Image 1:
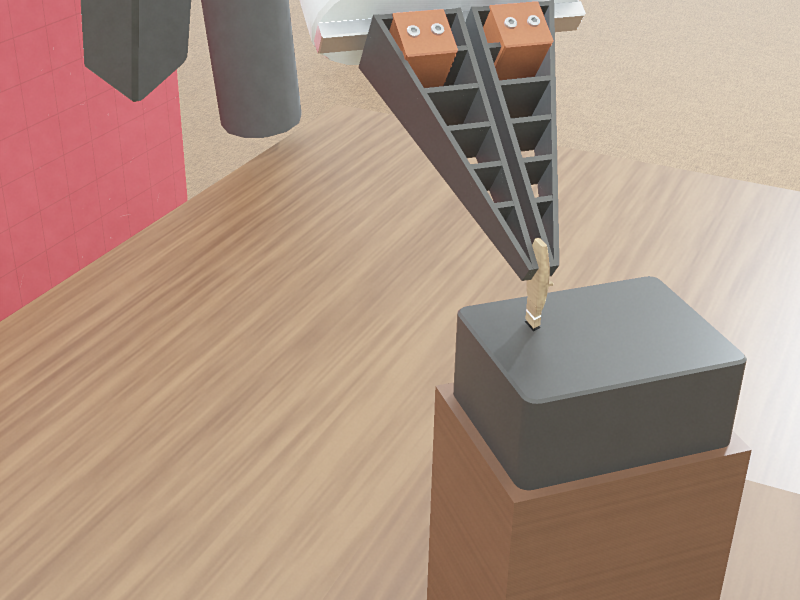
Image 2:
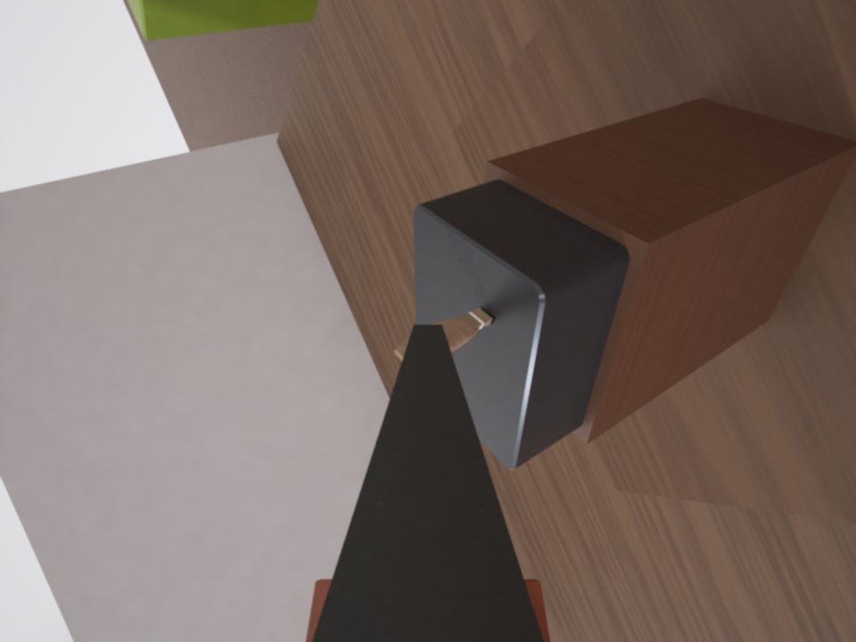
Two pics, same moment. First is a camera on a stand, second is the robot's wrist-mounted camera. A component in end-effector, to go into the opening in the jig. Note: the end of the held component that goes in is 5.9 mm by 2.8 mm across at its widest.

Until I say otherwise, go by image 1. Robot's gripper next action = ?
It's lined up and straight, so slide it straight in.
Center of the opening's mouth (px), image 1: x=533, y=325
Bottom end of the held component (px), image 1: x=533, y=323
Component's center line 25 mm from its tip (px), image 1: x=540, y=250
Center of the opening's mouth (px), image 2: x=488, y=316
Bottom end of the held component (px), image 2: x=485, y=317
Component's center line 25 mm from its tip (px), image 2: x=409, y=352
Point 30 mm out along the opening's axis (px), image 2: x=395, y=359
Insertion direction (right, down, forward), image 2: [0.82, -0.36, 0.44]
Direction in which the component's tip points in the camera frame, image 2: [0.82, -0.36, 0.44]
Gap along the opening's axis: 1 mm
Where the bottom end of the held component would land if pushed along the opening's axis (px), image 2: x=488, y=316
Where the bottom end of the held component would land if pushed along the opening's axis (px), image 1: x=533, y=325
